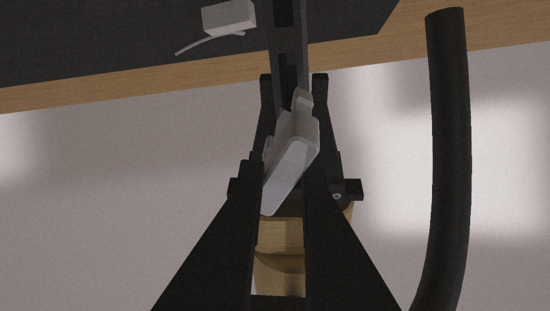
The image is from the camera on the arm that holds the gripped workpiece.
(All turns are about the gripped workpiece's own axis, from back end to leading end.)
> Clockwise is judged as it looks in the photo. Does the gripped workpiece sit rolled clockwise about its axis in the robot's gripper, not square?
Yes
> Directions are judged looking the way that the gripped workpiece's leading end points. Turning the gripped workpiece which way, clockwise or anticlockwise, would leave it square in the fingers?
Anticlockwise
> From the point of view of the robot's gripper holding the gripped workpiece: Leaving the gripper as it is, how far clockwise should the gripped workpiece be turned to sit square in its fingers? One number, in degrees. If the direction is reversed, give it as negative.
-23
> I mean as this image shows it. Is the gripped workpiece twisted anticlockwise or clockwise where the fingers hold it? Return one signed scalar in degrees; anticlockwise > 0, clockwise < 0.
-23
